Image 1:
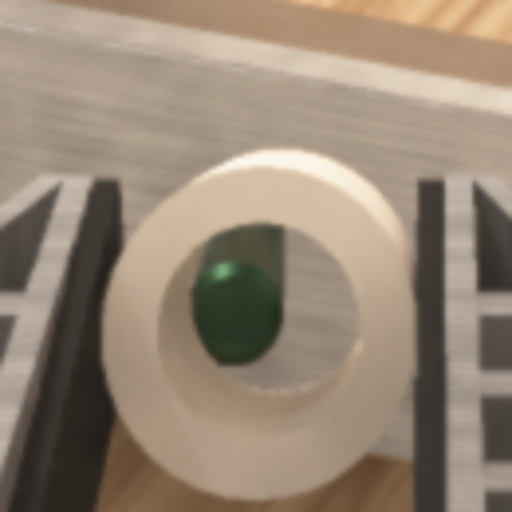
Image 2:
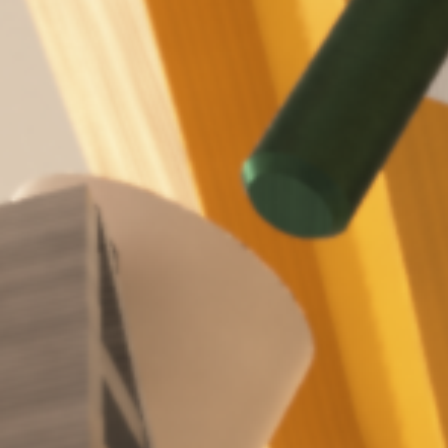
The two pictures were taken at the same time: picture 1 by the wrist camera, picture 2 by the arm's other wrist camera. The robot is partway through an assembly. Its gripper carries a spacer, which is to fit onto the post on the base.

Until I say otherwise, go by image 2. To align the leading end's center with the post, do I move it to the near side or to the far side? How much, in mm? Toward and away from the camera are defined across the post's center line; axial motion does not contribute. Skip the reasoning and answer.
far side, 2 mm
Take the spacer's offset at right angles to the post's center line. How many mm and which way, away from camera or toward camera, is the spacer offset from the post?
2 mm toward the camera.
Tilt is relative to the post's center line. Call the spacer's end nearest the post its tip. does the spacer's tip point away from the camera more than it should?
no
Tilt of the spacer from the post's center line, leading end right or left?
left
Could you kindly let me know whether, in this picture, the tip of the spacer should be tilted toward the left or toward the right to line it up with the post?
The tip should be tilted toward the right.
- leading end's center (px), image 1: x=279, y=294
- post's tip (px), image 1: x=234, y=315
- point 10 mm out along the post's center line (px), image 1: x=229, y=336
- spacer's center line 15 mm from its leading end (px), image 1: x=260, y=326
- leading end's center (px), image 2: x=161, y=283
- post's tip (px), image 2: x=289, y=206
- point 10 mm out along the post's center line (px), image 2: x=210, y=336
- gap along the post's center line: 10 mm
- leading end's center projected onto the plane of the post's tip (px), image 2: x=241, y=158
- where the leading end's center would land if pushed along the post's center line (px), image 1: x=280, y=277
